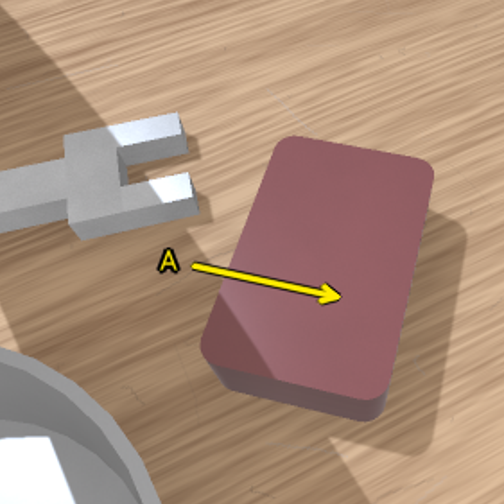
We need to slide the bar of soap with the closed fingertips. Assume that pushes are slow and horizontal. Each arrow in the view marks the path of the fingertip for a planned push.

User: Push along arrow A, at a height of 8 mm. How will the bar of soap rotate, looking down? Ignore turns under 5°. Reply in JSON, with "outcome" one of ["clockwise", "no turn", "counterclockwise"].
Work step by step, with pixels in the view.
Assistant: The push goes from [194, 265] to [336, 296].
In the view, it goes mostly right.
The center of mass is at [327, 271]. Projected to the push's height, it's at [328, 276].
The push's line passes below the center of mass.
Pushing right, below the center of mass, turns it counterclockwise.
Answer: {"outcome": "counterclockwise"}
